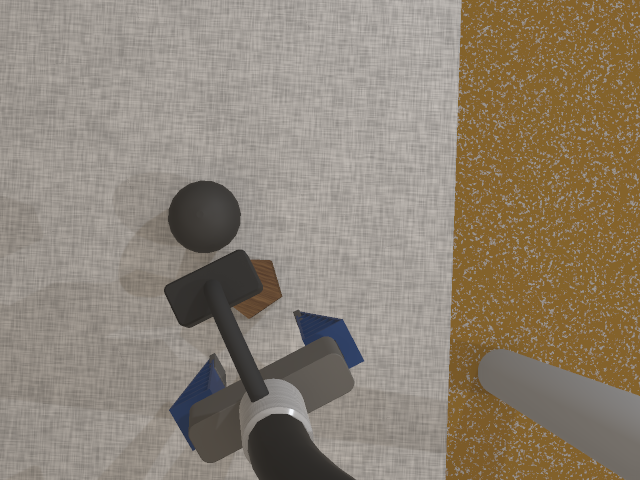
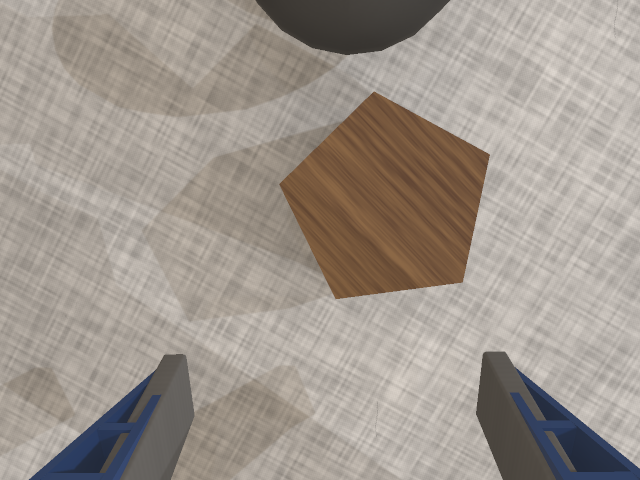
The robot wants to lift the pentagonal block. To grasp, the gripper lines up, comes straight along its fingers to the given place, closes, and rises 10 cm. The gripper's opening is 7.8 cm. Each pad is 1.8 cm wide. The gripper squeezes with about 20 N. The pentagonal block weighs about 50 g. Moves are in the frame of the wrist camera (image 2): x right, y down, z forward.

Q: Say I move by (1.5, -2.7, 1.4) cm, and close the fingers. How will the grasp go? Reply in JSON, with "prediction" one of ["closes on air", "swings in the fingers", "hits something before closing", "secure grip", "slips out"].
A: {"prediction": "secure grip"}

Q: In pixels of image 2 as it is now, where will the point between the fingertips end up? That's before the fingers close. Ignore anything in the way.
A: (383, 282)
